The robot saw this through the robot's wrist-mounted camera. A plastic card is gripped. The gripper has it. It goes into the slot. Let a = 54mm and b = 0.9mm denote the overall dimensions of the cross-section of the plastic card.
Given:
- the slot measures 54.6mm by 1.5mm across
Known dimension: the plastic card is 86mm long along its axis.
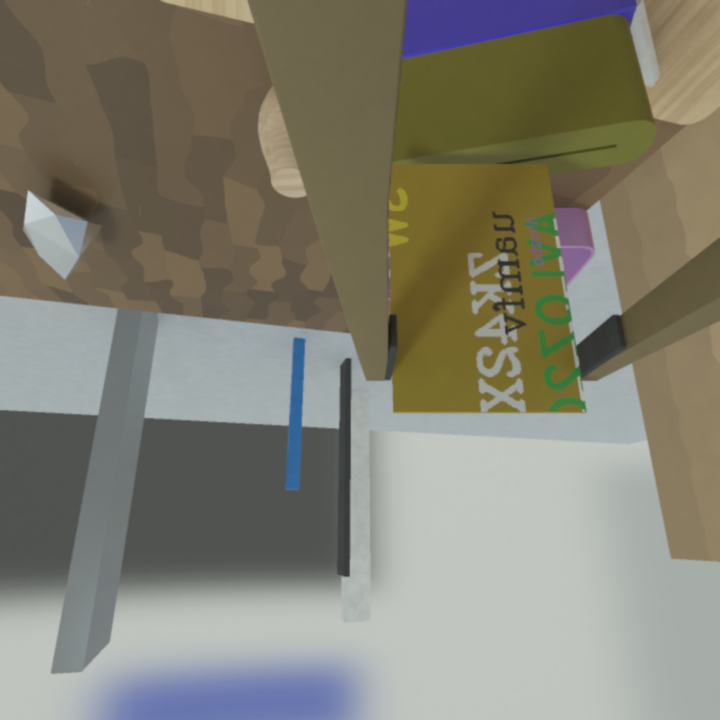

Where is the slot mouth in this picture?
(532, 159)
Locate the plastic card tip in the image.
(466, 164)
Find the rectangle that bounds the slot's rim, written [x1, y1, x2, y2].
[455, 144, 614, 172]
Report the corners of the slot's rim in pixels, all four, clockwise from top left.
(455, 170), (614, 144), (613, 147), (455, 172)
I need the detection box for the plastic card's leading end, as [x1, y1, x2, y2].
[391, 163, 542, 165]
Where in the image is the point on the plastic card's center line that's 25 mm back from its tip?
(472, 227)
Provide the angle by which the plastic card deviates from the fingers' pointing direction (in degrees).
90°
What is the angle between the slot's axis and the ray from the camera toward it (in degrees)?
50°
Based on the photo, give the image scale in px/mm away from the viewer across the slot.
1.9
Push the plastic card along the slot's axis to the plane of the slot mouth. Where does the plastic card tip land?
(465, 149)
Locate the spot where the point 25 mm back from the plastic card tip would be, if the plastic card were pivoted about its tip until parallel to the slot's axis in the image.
(472, 227)
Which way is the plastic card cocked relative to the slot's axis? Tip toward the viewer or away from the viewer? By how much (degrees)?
0°
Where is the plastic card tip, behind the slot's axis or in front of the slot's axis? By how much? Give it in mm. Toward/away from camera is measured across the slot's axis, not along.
In front, 12.6 mm
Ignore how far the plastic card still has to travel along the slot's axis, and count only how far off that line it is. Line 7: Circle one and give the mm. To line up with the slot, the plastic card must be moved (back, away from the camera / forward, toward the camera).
Back, away from the camera, 12.6 mm
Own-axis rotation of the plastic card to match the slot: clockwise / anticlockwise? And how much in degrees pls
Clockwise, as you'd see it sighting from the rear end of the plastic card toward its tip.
Anticlockwise, 13°
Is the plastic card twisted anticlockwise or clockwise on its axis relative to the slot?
Clockwise
